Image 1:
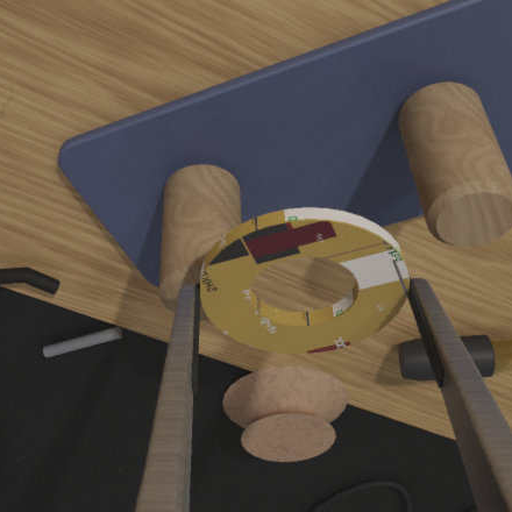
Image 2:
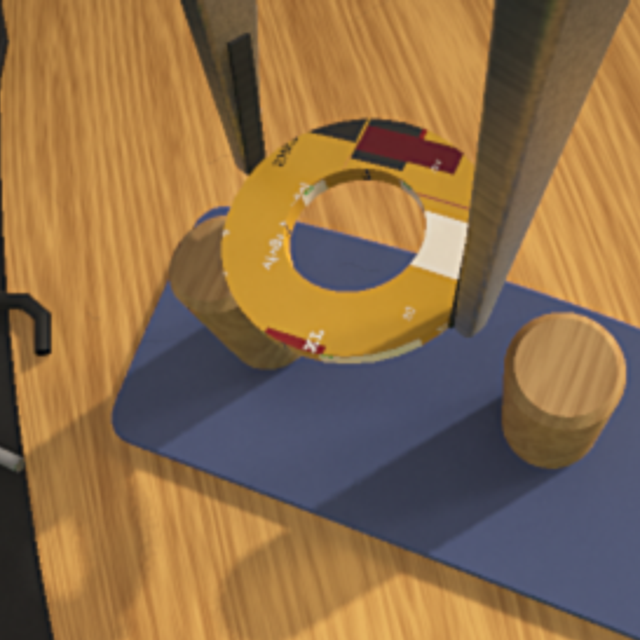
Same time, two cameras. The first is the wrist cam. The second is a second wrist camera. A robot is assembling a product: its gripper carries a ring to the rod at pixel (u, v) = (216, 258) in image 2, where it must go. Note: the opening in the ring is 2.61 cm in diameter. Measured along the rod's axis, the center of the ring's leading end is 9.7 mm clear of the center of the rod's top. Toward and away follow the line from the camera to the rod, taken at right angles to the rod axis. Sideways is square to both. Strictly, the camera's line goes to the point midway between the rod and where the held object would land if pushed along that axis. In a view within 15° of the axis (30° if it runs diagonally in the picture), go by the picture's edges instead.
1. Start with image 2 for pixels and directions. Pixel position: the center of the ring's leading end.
x=358, y=238

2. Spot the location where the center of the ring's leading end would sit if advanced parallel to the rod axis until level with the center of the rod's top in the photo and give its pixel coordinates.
x=366, y=260

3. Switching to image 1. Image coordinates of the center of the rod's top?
x=201, y=298

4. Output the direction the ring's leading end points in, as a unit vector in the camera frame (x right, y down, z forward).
[0.00, -0.67, 0.74]

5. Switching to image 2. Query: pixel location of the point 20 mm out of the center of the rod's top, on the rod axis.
x=179, y=214

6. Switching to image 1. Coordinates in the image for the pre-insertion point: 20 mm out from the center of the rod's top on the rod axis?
x=201, y=362

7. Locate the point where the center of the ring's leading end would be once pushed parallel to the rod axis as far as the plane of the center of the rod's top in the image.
x=299, y=249

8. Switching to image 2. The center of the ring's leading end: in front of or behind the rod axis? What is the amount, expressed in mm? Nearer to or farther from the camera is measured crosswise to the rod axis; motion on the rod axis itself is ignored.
18.4 mm in front

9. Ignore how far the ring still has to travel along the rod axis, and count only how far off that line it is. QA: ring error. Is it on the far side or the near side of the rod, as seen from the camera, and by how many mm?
Near side, 18.4 mm

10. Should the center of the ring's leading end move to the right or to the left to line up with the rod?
Left

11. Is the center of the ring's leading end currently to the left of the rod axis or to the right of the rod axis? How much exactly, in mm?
25.6 mm right

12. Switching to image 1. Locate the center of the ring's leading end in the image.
x=302, y=279

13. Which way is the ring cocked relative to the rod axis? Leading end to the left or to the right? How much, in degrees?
1° right

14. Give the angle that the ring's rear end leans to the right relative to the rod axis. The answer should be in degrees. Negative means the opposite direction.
-1
